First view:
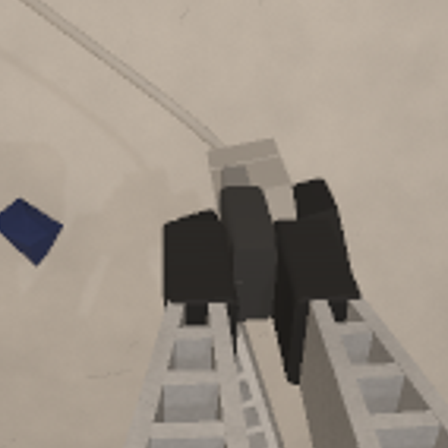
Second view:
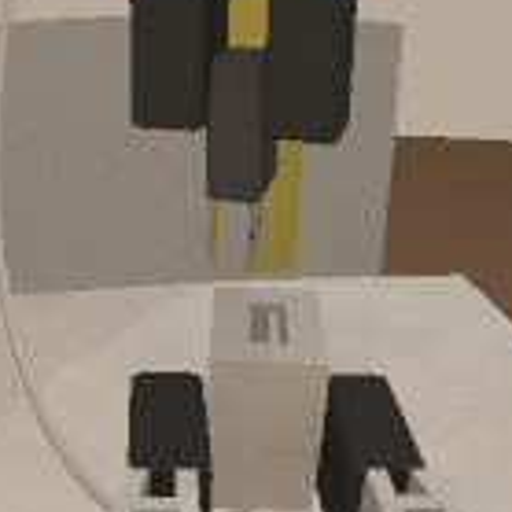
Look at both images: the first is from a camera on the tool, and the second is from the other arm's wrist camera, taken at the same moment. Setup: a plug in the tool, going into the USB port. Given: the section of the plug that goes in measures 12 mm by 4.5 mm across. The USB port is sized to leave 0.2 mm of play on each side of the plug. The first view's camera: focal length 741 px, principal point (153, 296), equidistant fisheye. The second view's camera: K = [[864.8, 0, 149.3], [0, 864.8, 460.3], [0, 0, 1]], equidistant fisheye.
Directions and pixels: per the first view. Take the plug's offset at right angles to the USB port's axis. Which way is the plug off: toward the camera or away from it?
Toward the camera, 13.6 mm.
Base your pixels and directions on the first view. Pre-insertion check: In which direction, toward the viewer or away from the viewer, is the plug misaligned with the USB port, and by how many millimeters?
Toward the viewer, 13.6 mm
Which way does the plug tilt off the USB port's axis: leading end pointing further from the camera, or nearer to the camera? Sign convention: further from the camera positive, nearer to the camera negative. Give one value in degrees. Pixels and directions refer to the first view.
0
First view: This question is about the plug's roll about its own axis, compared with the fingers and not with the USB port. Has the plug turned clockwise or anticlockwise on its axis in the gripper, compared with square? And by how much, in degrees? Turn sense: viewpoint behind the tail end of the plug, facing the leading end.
0°
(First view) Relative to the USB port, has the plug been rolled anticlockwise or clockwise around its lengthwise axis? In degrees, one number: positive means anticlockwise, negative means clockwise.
-12
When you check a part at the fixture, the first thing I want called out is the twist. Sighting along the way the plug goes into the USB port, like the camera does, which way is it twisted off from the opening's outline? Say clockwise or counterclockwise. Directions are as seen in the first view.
clockwise
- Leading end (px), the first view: (232, 193)
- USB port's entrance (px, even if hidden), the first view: (262, 239)
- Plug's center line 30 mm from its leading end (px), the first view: (252, 280)
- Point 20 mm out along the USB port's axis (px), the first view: (277, 296)
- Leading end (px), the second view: (238, 264)
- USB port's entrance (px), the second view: (267, 322)
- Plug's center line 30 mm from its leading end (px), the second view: (247, 63)
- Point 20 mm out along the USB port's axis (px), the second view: (277, 181)
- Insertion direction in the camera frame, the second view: [0.00, 0.82, 0.58]
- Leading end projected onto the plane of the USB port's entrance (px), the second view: (237, 282)
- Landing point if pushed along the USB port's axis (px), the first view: (231, 186)
